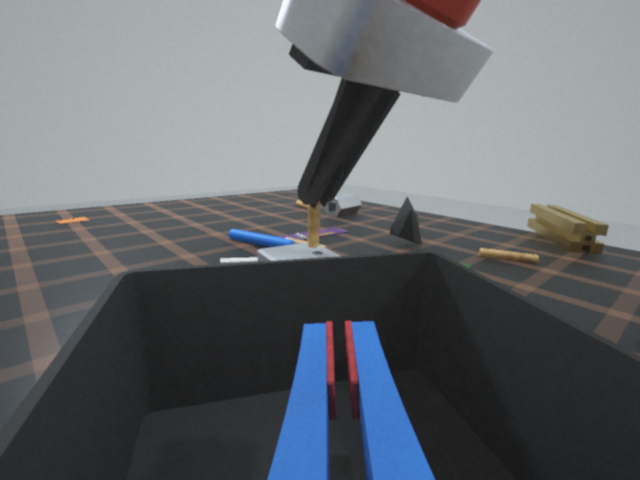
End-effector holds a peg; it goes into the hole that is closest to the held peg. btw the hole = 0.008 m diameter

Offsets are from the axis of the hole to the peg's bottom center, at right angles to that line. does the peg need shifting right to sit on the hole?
yes

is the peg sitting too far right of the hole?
no

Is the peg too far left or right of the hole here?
left
